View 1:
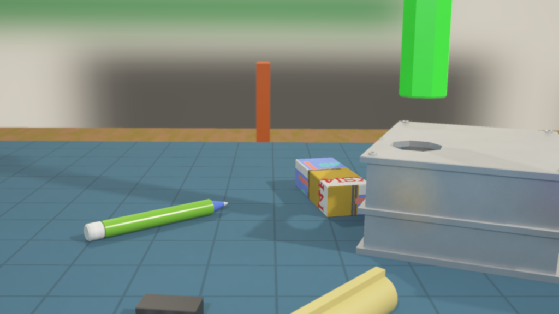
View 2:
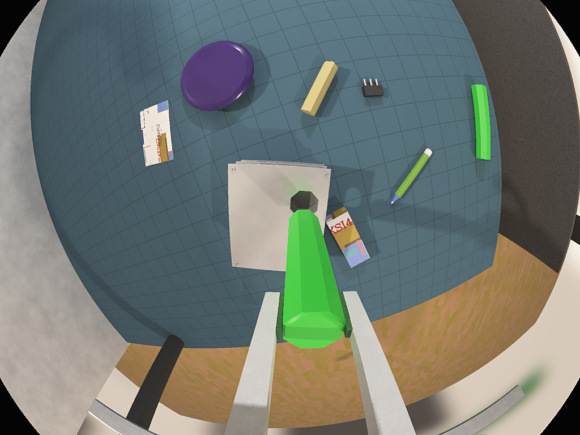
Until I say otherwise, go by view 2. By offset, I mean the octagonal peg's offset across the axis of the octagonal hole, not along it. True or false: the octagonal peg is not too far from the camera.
False
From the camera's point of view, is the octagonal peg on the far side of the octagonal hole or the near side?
The far side
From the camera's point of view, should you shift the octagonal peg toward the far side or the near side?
The near side
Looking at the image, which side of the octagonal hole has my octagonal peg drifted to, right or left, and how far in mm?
Left, 2.4 mm
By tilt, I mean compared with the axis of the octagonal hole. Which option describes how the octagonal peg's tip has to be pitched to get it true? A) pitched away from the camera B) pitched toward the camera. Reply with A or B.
A
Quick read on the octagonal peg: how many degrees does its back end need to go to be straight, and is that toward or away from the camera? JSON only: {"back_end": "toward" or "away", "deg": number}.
{"back_end": "toward", "deg": 2}
